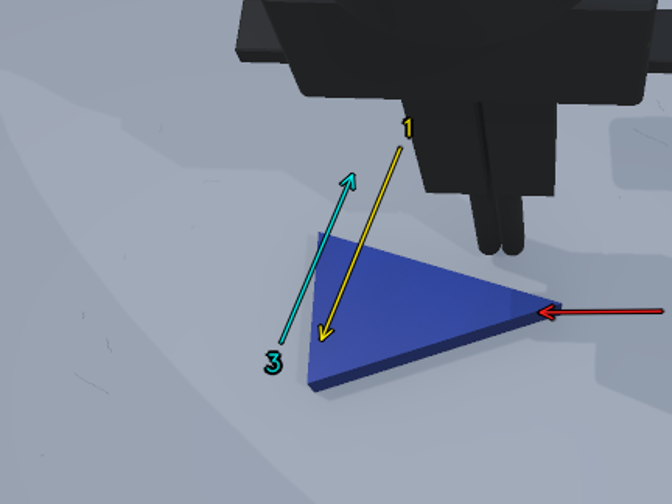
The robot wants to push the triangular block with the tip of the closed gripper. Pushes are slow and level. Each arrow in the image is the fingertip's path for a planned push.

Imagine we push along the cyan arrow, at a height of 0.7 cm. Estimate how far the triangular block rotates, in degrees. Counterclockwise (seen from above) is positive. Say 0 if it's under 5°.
-15
